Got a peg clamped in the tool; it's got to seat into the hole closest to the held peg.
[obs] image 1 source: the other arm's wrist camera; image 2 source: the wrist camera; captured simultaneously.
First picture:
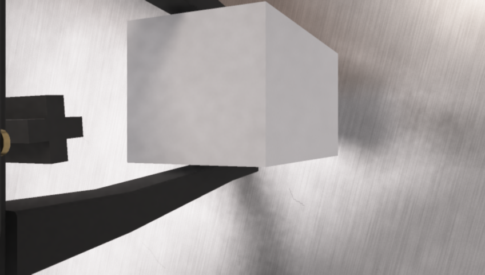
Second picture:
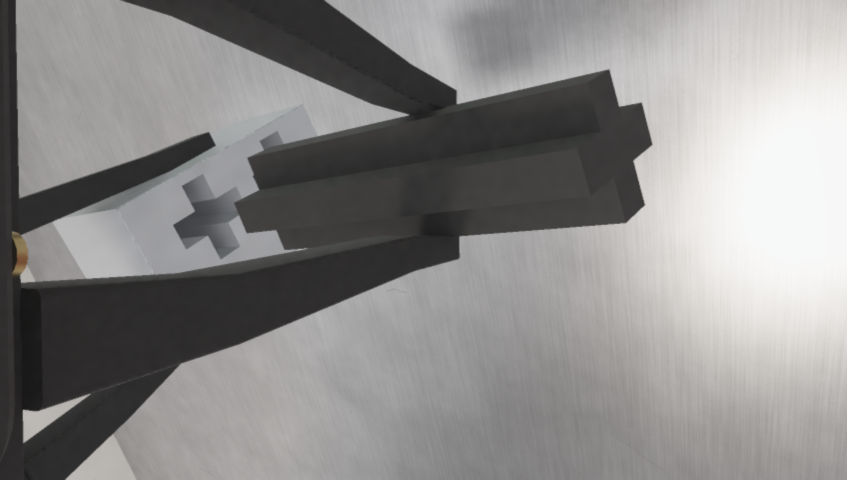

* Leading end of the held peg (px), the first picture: [57, 129]
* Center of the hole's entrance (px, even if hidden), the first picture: [175, 111]
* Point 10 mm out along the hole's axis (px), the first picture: [155, 112]
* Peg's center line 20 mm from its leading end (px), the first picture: [26, 129]
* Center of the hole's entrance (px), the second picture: [211, 217]
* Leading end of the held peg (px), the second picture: [277, 198]
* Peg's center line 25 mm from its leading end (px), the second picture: [330, 190]
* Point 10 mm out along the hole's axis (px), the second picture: [227, 214]
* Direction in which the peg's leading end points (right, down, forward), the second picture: [-0.73, 0.06, 0.68]
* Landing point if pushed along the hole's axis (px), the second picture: [182, 213]
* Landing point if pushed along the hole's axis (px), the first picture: [160, 127]
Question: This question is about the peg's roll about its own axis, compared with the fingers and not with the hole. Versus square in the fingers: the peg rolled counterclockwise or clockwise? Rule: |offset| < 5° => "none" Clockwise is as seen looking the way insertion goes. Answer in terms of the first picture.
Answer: Counterclockwise
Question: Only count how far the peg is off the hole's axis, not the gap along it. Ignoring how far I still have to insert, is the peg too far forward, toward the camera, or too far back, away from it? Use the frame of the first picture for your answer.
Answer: It's too far forward.
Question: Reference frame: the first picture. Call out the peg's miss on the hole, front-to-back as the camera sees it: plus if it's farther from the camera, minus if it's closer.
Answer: -10.3 mm
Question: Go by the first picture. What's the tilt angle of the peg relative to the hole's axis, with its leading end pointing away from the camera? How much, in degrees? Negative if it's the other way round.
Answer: 0
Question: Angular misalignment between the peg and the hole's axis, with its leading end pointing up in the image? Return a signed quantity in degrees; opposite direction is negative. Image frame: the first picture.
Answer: 0
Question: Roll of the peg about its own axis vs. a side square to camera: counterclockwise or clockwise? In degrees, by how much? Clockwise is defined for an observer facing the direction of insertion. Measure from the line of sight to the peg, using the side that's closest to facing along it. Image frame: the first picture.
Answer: 4° clockwise
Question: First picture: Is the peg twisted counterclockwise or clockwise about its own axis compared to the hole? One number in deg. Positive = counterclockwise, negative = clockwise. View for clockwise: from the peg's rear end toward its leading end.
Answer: -5
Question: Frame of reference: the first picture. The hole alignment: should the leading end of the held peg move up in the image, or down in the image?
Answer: Up
